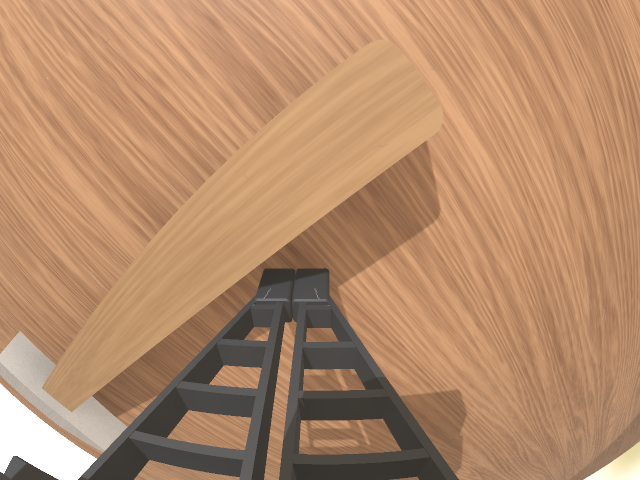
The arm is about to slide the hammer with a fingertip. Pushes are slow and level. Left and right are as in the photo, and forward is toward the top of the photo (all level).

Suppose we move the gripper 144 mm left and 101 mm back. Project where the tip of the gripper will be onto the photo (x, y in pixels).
[88, 394]

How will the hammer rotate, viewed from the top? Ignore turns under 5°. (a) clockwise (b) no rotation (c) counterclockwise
b
